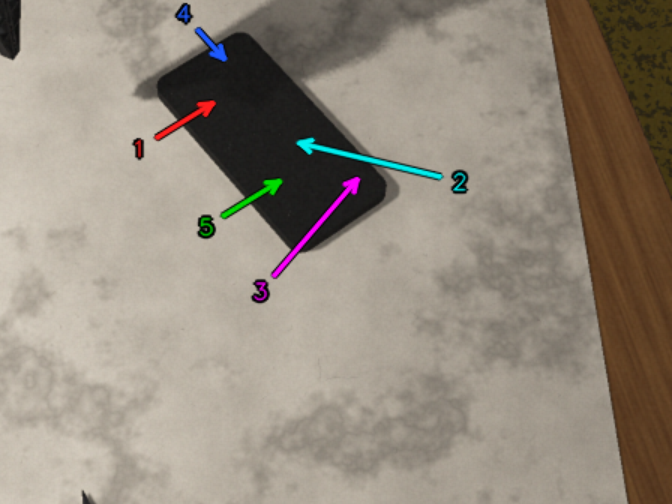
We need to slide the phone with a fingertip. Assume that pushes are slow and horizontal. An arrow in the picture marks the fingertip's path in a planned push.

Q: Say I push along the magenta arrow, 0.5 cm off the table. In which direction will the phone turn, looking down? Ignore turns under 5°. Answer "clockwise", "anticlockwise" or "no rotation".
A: anticlockwise
